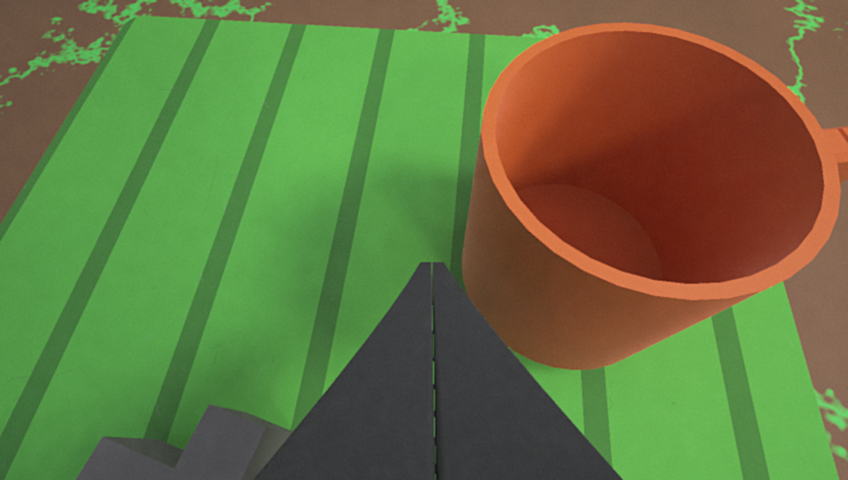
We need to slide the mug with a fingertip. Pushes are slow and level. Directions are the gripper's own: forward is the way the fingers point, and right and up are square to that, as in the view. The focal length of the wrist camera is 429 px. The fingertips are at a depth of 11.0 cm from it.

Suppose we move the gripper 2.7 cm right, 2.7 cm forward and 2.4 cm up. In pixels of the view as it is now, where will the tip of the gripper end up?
(522, 168)

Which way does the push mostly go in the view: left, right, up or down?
up

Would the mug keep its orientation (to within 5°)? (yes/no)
no

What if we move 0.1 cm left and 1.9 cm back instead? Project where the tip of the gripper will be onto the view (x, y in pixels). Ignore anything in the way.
(430, 329)

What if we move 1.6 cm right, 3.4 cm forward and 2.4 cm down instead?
(477, 298)
